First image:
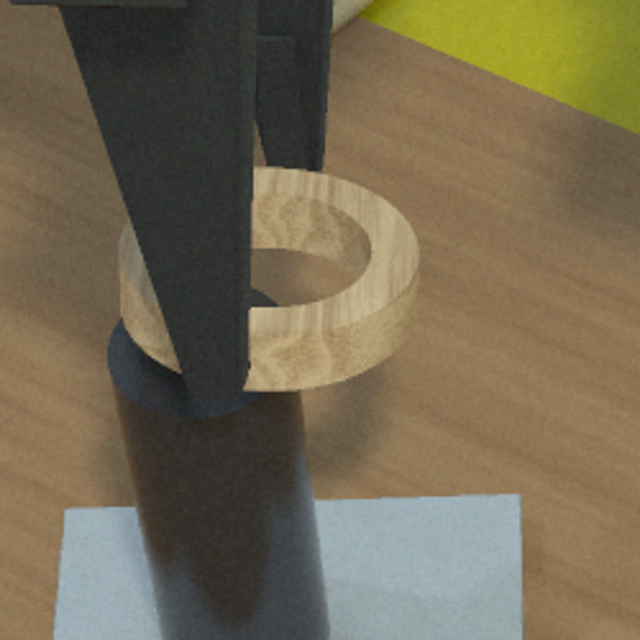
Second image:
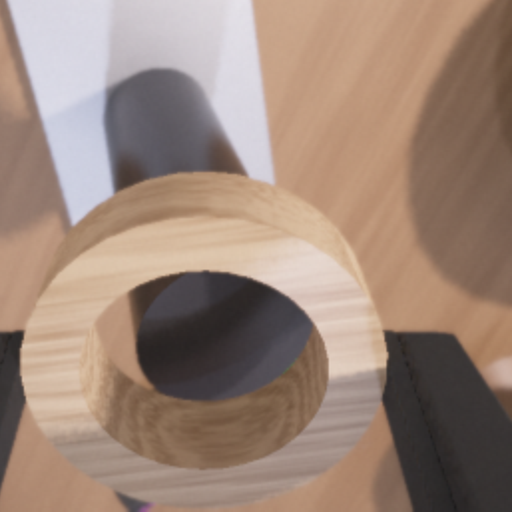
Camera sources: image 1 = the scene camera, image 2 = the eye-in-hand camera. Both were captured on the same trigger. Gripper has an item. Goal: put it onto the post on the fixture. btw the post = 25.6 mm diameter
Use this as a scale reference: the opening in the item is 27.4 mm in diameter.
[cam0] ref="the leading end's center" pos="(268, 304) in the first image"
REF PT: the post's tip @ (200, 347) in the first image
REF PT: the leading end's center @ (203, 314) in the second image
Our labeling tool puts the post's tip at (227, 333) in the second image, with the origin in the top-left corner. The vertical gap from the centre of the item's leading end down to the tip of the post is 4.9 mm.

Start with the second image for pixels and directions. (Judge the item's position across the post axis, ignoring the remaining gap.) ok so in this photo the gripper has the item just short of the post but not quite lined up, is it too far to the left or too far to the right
too far to the left
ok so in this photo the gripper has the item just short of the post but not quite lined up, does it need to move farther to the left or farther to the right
farther to the right
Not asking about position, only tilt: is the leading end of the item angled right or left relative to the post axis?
right
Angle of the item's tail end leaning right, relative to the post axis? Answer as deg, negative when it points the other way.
-12
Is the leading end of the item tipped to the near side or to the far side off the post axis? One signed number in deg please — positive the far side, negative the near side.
6
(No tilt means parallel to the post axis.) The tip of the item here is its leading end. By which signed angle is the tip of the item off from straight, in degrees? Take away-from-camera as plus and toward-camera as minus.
+6°
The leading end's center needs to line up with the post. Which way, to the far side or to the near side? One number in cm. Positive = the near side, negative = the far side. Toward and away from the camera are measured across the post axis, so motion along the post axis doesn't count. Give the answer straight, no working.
-1.0
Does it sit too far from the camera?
No.
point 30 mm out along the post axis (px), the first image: (175, 192)
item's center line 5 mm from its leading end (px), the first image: (269, 274)
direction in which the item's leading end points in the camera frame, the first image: [-0.06, 0.79, 0.61]
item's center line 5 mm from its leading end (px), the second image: (203, 346)
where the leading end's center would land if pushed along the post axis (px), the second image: (195, 286)
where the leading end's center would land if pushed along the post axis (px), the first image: (272, 329)
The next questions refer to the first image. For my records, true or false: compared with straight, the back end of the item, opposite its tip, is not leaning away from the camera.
False
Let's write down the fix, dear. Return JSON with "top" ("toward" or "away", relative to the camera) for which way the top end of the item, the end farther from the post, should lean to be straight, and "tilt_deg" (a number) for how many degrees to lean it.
{"top": "toward", "tilt_deg": 11}
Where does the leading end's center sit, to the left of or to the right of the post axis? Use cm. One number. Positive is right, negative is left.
1.0
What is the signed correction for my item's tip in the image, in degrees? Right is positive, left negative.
7°
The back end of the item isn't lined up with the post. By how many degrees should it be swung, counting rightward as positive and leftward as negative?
-7°
